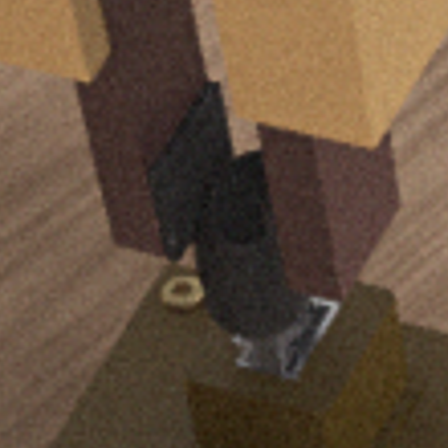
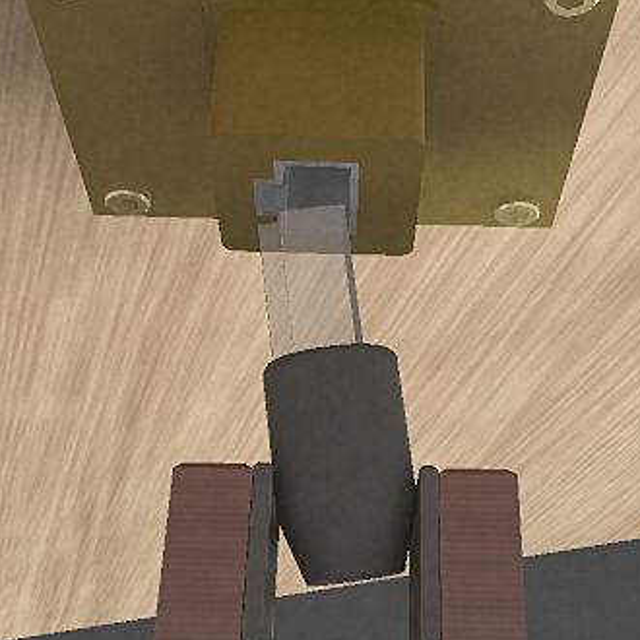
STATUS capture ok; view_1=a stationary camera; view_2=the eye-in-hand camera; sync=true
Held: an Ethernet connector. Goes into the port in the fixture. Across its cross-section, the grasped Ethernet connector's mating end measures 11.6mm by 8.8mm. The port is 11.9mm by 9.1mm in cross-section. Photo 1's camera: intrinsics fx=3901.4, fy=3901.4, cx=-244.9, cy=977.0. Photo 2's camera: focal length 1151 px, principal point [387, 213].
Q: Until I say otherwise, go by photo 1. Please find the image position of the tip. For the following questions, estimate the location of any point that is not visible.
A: [277, 329]
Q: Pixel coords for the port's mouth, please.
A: [287, 334]
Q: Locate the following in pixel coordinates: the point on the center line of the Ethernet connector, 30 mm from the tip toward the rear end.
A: [255, 218]
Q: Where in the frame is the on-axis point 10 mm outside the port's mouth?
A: [277, 281]
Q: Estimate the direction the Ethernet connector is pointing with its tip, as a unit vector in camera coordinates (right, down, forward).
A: [0.21, 0.30, 0.93]
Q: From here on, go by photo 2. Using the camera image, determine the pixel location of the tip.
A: [311, 225]
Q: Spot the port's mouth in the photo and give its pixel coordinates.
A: [316, 199]
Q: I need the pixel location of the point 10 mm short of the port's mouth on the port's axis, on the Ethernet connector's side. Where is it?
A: [312, 282]
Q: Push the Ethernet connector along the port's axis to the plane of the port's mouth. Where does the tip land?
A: [312, 206]
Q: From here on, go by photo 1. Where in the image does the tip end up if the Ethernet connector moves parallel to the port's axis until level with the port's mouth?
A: [279, 341]
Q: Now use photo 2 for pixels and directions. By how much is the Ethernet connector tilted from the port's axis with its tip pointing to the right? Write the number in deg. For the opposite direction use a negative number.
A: -9.4
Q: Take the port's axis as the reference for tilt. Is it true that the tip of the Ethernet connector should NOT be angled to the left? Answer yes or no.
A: yes
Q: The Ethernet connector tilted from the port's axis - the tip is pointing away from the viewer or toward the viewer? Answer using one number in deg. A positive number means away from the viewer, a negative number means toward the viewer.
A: -12.5
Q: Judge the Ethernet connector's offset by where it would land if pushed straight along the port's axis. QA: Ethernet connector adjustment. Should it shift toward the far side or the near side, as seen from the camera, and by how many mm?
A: Near side, 1.5 mm
